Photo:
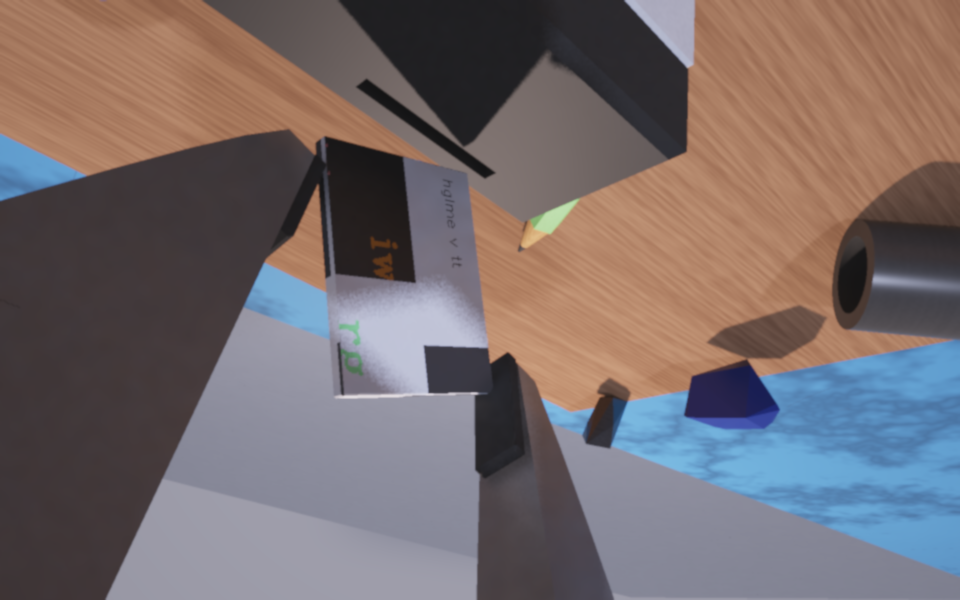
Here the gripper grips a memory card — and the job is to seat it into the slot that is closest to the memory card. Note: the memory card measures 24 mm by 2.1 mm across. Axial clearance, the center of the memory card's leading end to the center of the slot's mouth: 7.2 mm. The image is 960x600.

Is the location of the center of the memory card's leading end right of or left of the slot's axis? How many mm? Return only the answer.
3.6 mm left
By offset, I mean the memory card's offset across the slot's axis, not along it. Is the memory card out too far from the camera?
No
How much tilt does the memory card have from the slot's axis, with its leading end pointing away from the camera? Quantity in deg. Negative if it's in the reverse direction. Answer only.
-11.3
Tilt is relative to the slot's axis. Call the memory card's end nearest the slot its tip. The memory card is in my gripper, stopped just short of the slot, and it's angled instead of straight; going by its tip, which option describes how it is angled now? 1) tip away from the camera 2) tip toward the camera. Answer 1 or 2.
2
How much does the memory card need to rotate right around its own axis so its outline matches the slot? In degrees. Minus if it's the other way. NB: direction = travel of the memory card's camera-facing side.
0.0
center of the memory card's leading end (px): x=396, y=158
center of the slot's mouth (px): x=430, y=132
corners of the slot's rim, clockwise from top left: x=355, y=86, x=366, y=78, x=496, y=173, x=484, y=178
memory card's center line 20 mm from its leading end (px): x=411, y=302
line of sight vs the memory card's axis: 65.8°
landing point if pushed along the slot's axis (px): x=406, y=117
